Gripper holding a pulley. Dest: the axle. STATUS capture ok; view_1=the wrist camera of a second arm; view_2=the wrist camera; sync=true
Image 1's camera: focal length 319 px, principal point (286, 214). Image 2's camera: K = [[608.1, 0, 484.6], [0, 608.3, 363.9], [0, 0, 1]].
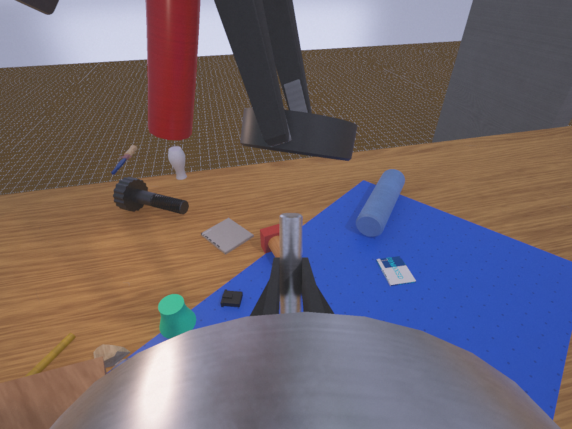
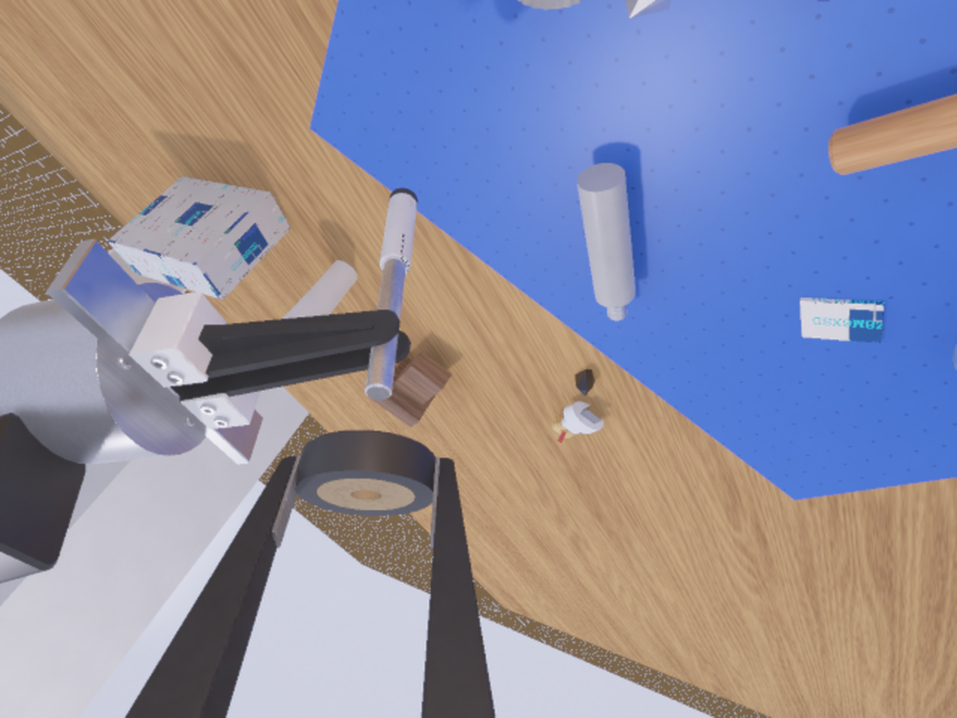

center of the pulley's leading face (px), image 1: (295, 153)
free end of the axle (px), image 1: (291, 214)
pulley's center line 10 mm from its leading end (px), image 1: (299, 122)
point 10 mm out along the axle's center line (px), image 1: (291, 185)
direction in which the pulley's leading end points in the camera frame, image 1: [-0.14, 0.97, 0.20]
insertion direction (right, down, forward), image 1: [0.00, 0.99, 0.16]
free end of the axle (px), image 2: (378, 393)
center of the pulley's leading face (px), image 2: (370, 456)
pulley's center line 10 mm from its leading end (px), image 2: (366, 490)
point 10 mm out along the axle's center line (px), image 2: (374, 421)
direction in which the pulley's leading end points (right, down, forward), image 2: [0.00, -0.86, 0.51]
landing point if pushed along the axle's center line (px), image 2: (378, 396)
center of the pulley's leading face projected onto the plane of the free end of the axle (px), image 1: (295, 214)

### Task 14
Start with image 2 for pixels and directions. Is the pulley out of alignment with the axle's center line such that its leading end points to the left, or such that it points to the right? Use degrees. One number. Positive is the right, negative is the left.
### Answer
-1

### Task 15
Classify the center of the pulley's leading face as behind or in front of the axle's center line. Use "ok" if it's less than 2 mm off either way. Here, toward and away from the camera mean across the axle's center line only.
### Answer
ok

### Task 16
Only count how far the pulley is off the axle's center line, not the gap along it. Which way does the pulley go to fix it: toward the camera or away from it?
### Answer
Toward the camera, 1 mm.

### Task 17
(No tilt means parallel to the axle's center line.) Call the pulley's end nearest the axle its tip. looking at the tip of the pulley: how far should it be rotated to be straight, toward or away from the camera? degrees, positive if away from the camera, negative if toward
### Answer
+8°

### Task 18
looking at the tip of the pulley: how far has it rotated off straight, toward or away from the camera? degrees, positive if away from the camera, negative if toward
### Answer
-8°
